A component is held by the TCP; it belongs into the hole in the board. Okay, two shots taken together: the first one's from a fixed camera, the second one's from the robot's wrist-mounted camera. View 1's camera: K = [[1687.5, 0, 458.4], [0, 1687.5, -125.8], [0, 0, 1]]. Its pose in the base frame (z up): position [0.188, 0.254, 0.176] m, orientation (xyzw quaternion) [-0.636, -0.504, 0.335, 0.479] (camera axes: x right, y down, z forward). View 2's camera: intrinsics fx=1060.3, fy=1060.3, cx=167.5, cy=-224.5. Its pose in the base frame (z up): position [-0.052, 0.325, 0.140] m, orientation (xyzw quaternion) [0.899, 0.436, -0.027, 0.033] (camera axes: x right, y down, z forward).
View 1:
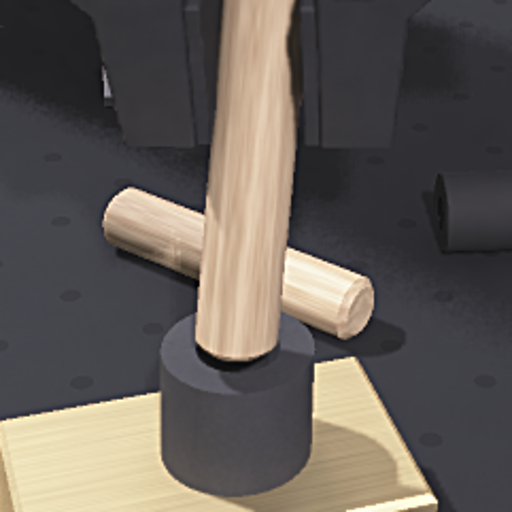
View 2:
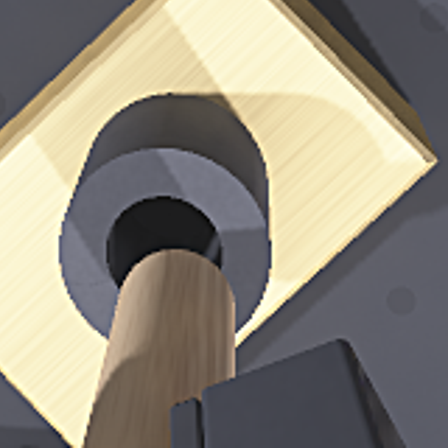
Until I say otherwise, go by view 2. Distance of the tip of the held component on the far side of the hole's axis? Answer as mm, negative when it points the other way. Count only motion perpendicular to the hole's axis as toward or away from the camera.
3
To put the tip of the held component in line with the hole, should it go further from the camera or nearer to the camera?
nearer
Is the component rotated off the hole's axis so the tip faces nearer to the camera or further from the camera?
further
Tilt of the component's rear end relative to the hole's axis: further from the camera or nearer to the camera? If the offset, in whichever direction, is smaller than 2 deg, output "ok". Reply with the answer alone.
nearer
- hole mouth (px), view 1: [238, 347]
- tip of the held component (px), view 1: [235, 345]
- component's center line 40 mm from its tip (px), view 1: [259, 74]
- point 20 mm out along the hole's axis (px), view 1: [240, 223]
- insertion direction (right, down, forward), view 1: [-0.06, 0.95, 0.32]
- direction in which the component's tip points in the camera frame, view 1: [-0.11, 0.97, 0.23]
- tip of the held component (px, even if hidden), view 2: [177, 303]
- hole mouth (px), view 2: [164, 254]
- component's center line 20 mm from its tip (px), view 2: [164, 411]
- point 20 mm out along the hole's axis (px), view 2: [144, 371]
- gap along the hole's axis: 3 mm
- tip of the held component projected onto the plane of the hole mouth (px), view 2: [179, 288]
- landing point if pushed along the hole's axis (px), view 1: [235, 363]
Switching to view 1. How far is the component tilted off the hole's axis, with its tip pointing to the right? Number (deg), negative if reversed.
-3.7
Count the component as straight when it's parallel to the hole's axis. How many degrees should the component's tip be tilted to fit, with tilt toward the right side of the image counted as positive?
3.7°
